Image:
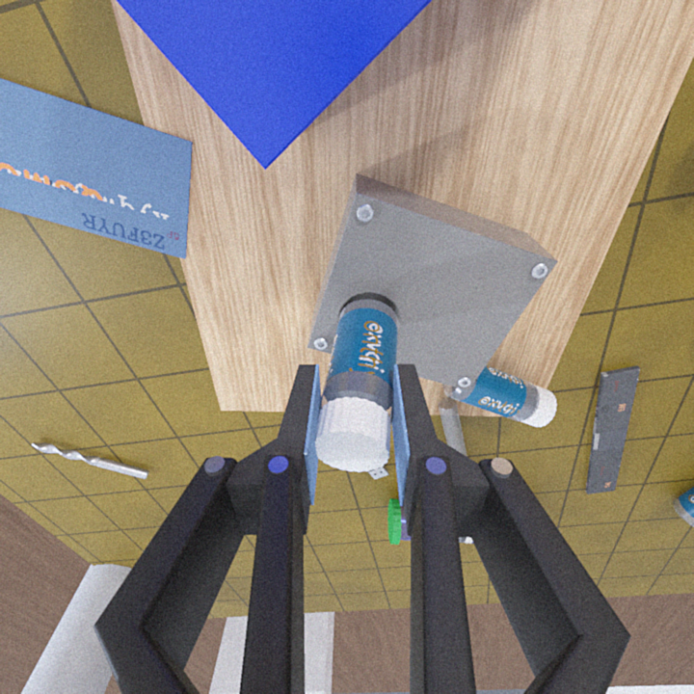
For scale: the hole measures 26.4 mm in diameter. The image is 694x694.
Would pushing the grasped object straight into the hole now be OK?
No. Tilt the grasped object's back end 7° right and 8° towards the camera, pivoting on its leading end. Move the grasped object 5.1 mm away from the camera. Then push it straight in.
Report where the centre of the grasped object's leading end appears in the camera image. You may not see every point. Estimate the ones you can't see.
(369, 319)
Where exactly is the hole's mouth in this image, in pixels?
(368, 319)
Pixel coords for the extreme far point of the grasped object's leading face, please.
(370, 337)
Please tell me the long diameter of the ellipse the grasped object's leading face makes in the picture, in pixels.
49 px
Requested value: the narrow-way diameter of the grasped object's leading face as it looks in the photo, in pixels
37 px
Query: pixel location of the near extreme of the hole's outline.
(367, 293)
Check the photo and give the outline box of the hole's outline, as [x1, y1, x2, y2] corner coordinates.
[339, 293, 398, 343]
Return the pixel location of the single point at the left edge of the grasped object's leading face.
(345, 319)
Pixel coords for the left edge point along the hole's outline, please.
(339, 321)
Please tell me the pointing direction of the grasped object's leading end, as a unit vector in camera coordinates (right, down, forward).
[0.13, -0.70, 0.71]
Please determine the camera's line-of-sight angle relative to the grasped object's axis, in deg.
40°
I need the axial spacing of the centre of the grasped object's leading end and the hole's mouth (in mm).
8.1 mm
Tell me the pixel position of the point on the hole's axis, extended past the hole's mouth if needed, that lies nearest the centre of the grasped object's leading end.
(369, 329)
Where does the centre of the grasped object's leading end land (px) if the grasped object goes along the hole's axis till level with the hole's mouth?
(368, 309)
